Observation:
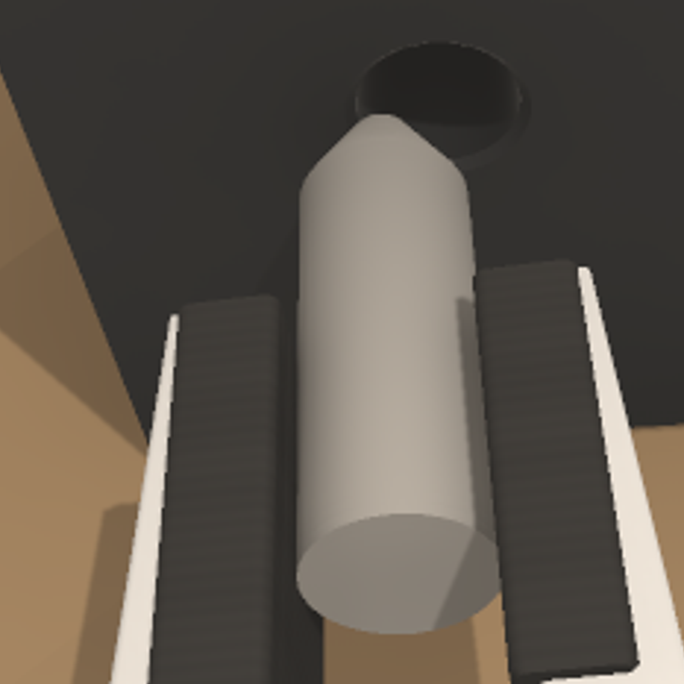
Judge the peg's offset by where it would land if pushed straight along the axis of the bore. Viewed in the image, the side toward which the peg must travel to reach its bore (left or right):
Right
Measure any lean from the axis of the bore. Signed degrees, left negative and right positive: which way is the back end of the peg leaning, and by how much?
+2°
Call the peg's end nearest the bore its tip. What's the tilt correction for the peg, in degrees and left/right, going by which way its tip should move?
2° right
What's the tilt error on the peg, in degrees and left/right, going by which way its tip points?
2° left
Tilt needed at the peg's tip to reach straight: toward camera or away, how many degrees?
Toward, 4°
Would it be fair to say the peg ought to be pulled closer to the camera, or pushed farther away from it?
pulled
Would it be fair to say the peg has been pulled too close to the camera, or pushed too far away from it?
pushed
